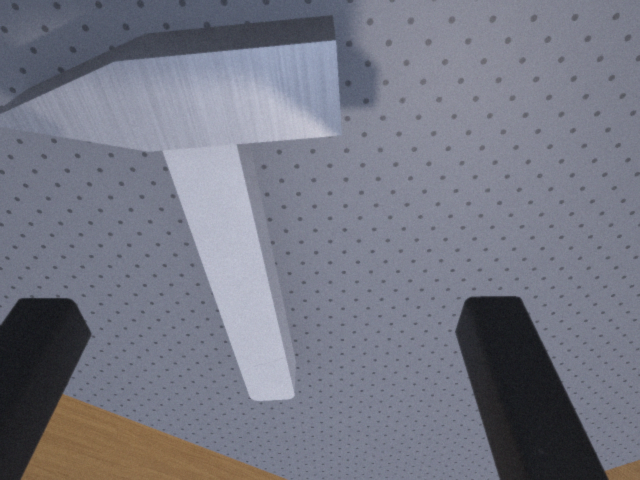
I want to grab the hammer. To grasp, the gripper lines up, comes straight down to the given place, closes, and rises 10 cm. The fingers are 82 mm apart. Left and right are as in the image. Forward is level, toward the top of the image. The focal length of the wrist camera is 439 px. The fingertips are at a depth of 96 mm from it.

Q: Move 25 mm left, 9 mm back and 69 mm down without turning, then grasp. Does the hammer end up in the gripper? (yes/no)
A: yes

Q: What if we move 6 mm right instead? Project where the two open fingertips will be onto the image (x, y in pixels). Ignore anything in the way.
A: (112, 317) and (486, 315)

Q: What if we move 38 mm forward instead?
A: (4, 163) and (506, 162)

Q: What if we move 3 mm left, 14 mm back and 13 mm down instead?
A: (112, 312) and (425, 310)

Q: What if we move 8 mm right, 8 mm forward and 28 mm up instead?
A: (43, 421) and (562, 418)

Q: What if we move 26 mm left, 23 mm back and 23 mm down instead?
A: (55, 306) and (335, 305)

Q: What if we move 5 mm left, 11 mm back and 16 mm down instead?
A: (103, 297) and (416, 296)
